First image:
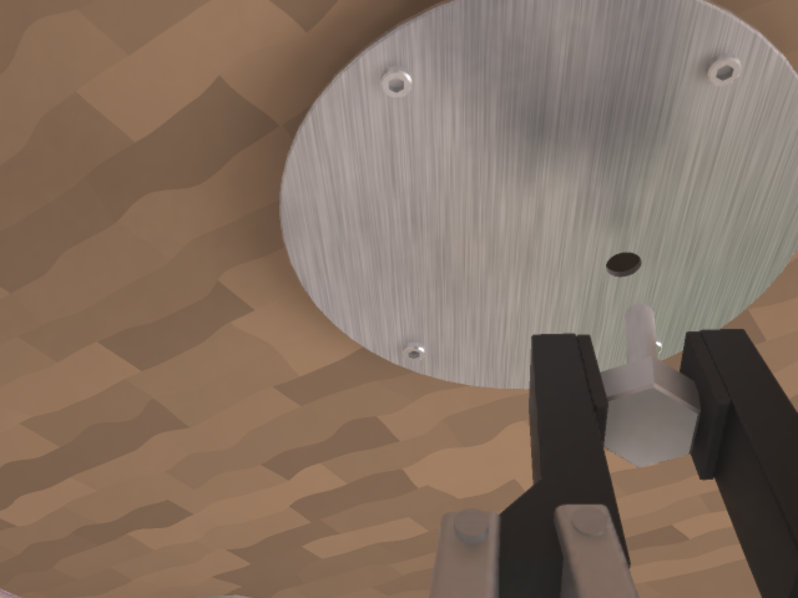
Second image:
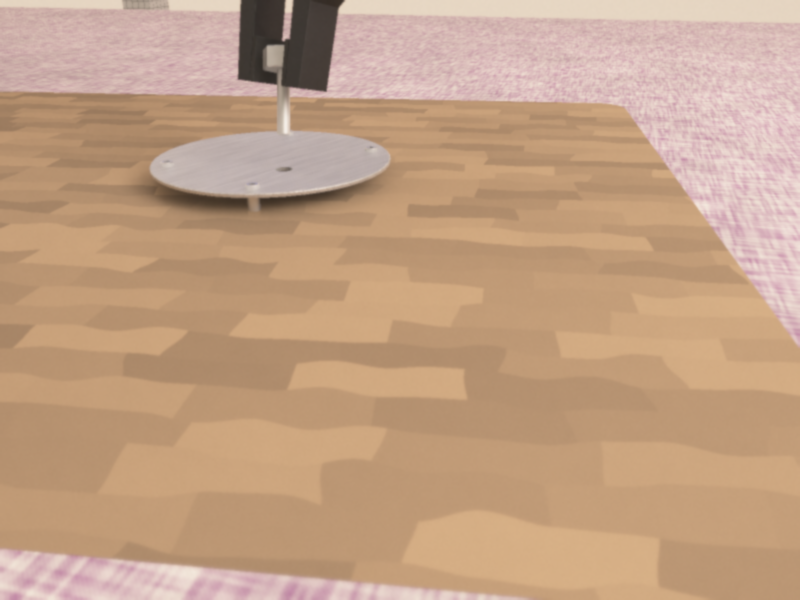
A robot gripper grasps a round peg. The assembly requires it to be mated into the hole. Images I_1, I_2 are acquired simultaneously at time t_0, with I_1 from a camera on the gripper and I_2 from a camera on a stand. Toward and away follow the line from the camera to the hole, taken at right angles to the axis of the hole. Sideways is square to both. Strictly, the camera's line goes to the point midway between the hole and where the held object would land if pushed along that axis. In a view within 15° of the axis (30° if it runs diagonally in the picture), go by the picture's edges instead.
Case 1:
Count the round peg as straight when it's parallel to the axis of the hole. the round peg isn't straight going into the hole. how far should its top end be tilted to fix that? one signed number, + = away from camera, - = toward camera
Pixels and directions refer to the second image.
-18°
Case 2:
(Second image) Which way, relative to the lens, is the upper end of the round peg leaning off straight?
Away from the lens
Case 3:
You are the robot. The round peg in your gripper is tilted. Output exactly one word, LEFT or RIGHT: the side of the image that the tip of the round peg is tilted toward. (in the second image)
LEFT
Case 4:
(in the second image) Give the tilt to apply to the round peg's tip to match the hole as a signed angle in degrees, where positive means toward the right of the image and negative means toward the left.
+4°
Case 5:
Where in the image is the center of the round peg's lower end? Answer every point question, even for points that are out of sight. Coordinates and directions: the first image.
(639, 314)
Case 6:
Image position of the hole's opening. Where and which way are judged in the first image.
(623, 264)
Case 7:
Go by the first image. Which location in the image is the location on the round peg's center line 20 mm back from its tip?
(642, 372)
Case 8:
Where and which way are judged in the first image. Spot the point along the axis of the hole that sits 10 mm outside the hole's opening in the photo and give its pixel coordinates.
(631, 298)
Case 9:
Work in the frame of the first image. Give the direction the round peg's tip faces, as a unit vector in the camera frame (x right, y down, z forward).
[0.21, -0.51, 0.83]
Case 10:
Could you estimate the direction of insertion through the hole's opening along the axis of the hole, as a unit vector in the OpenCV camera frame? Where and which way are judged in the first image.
[0.02, -0.73, 0.68]
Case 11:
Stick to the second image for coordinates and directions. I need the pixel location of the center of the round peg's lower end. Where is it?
(283, 135)
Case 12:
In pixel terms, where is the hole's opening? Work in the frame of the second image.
(284, 169)
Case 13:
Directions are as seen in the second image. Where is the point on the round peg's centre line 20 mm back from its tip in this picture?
(283, 87)
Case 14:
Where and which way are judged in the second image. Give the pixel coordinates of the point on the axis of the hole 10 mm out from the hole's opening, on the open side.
(282, 146)
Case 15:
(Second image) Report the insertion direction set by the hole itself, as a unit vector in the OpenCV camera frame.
[0.00, 0.90, 0.43]
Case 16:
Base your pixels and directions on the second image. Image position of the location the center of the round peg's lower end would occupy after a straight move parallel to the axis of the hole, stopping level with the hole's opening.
(285, 169)
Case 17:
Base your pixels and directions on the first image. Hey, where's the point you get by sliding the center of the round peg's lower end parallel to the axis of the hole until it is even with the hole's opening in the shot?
(626, 262)
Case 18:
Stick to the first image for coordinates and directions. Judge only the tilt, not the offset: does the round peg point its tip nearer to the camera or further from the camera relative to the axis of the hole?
further
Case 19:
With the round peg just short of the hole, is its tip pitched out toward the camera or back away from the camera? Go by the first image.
Back away from the camera
